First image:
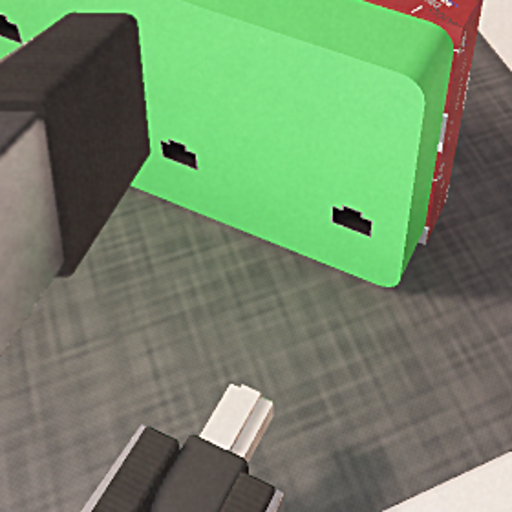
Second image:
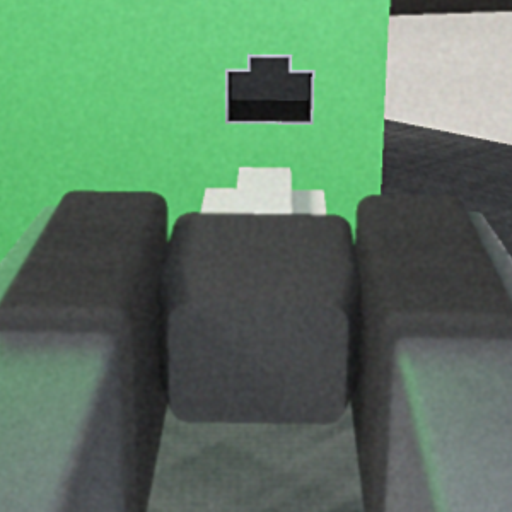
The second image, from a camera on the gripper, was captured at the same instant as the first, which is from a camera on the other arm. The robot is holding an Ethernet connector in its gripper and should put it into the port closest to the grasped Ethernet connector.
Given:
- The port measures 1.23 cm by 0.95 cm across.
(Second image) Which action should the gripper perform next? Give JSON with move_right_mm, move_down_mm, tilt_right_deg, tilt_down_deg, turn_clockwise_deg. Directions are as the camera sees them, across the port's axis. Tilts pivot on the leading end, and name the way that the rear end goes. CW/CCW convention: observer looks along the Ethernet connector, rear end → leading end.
{"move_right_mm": 0.0, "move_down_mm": -0.2, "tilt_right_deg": 0, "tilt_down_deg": 0, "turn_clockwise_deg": 0}
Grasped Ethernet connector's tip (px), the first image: (252, 398)
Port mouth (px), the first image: (351, 221)
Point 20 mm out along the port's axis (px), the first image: (321, 274)
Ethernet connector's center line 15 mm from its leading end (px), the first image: (220, 455)
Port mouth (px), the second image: (269, 96)
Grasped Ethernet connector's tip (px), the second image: (264, 220)
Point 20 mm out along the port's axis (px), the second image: (268, 128)
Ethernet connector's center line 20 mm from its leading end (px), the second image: (260, 293)
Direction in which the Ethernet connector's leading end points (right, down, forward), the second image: [0.02, -0.35, 0.94]
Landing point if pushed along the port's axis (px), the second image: (269, 98)
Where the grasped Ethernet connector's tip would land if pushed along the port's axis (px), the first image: (351, 221)
